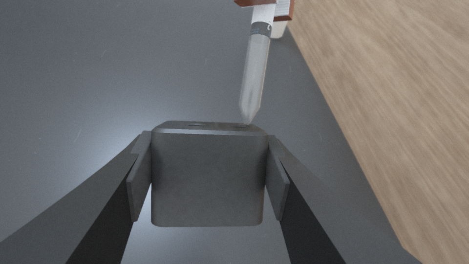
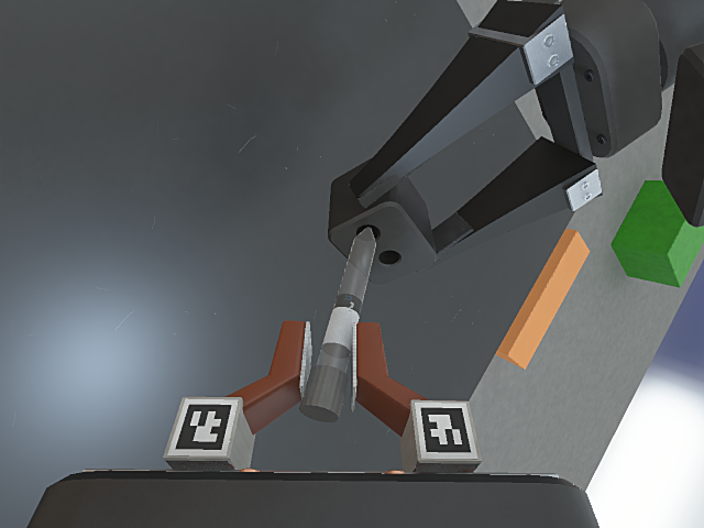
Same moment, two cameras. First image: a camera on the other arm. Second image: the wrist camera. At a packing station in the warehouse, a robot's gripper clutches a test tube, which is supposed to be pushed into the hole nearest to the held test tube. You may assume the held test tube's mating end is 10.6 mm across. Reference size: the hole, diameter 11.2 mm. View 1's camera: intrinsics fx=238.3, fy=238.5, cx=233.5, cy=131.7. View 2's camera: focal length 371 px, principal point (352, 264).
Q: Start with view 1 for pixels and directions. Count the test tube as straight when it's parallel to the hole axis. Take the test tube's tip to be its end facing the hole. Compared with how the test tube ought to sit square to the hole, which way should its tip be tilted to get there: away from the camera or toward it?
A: Away from the camera
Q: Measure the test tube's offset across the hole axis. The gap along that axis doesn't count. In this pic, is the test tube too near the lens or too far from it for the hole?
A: Too near
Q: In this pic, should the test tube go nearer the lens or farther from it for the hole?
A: Farther
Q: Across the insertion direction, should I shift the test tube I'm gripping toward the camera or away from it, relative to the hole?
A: I should shift it away from the camera.
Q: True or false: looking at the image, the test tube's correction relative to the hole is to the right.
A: False
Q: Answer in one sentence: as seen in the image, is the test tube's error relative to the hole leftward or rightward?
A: Its error is rightward.
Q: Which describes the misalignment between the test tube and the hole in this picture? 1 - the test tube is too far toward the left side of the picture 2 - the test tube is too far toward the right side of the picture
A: 2
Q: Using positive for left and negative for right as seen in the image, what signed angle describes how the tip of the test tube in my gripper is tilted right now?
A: 6°
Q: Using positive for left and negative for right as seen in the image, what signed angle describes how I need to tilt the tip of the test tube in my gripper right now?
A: -6°
